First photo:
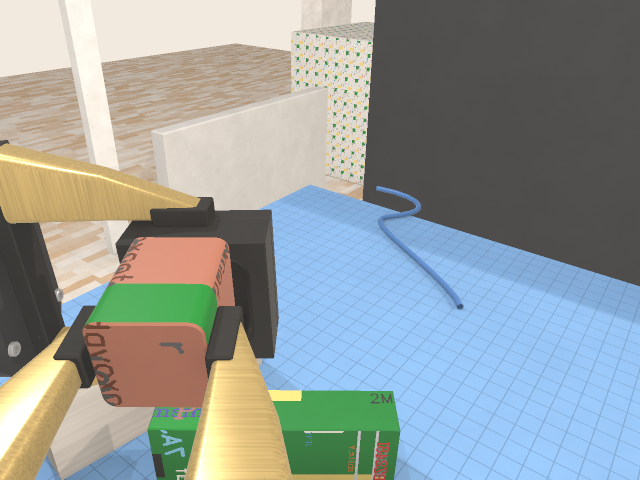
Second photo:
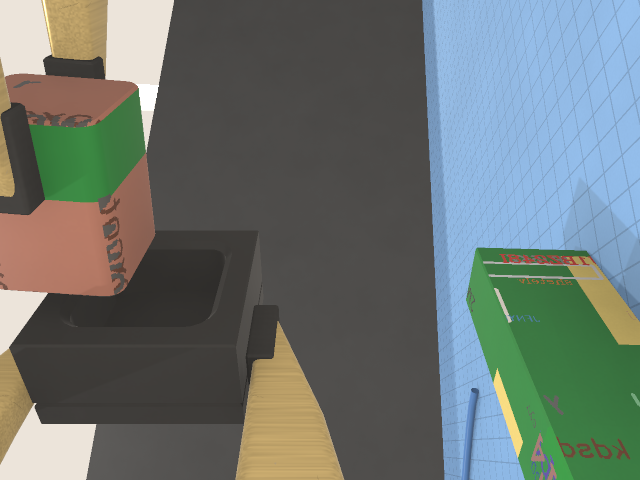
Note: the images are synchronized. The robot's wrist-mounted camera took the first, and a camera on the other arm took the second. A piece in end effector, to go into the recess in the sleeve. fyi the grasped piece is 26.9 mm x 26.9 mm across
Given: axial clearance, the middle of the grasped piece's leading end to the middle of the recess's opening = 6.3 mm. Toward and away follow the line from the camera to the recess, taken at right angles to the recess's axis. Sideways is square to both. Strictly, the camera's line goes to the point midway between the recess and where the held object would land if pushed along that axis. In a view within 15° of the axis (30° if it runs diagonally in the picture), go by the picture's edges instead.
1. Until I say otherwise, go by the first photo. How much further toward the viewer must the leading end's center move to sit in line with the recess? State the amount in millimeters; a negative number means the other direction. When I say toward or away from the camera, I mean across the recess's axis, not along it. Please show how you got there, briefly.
The first photo: leading end at (185, 276), recess at (199, 305)
The second photo: leading end at (80, 257), recess at (152, 278)
Let g be the gap along the axis, d the offset away from the first photo's camera, and s the offset to the right in the first photo
s ≈ -6.9 mm
In the first photo it looks -6.7 mm out along the axis: 0.6 g + 0.8 d + 0.03 s = -6.7
In the second photo it looks 7.9 mm out along the axis: 0.83 g - 0.41 d + 0.39 s = 7.9
Solving: g = 6.4 mm, d = -12.9 mm
Final answer: -12.9

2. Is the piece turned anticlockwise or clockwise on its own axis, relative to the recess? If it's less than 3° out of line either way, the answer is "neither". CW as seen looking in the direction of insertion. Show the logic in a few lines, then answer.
Across its leading end, its midline runs from (140, 275) to (230, 276)
Matched to the recess, that would run from (140, 276) to (230, 275)
So it's rolled about 1° clockwise
Final answer: neither

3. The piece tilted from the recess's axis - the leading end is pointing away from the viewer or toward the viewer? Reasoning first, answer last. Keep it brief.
If it were straight, the piece would be seen about 35° from end-on
It's seen about 38° from end-on
Its rear end leans 38 - 35 = 3° away from the viewer, so its leading end points toward the viewer
Final answer: Toward

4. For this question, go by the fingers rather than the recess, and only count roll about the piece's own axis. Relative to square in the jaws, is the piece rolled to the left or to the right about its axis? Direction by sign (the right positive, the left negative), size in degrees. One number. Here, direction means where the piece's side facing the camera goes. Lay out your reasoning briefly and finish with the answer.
Across its leading end, its midline runs from (140, 275) to (230, 276)
Square in the fingers, that would run from (140, 275) to (230, 276)
So it's rolled about 0°
Final answer: 0
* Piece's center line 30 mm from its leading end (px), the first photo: (158, 349)
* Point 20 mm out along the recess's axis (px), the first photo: (184, 347)
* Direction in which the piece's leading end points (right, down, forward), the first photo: [0.00, -0.53, 0.85]
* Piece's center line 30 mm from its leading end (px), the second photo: (53, 127)
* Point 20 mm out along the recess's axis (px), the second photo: (136, 201)
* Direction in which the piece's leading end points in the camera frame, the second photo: [-0.07, 0.85, 0.53]
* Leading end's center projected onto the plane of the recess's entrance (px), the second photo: (87, 280)
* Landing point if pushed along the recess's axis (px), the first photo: (190, 264)
